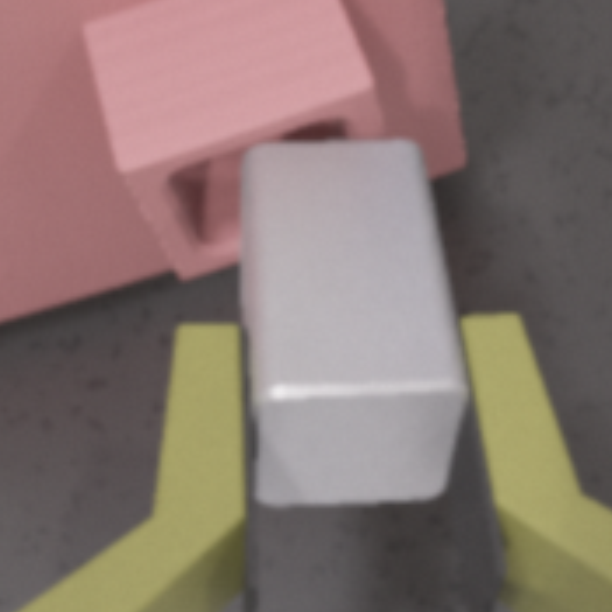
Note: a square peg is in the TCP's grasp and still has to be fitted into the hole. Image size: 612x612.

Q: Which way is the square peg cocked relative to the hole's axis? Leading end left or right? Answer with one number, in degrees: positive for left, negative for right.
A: -10
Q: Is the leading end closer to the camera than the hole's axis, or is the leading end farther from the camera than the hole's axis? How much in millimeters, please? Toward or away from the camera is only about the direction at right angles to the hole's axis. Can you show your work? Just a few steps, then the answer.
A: Leading end at (328, 202), hole at (271, 191)
Gap along the axis ≈ 4.3 mm
Pushed straight in, it lands at (318, 173)
Its miss has a component of 2.0 px closer to the camera
Scale that way ≈ 4.22 px/mm
Offset = 2.0 / 4.22 = 0.5 mm
Final answer: Closer, 0.5 mm
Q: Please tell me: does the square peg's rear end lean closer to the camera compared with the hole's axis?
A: Yes
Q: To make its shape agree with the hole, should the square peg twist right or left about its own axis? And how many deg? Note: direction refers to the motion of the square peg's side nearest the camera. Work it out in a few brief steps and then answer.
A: Across its leading end, its midline runs from (246, 204) to (410, 200)
Matched to the hole, that would run from (249, 218) to (409, 185)
So it's rolled about 15° right
Final answer: Left, 15°
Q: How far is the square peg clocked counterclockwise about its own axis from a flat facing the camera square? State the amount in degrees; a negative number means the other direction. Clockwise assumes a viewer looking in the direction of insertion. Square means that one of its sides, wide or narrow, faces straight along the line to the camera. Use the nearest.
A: -8
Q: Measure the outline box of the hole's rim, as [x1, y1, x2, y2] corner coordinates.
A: [163, 115, 368, 258]
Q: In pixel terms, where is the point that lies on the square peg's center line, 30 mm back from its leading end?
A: (351, 408)
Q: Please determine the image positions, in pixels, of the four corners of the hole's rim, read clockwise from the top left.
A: (163, 177), (343, 115), (368, 202), (205, 258)
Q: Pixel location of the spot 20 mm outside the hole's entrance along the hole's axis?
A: (320, 337)
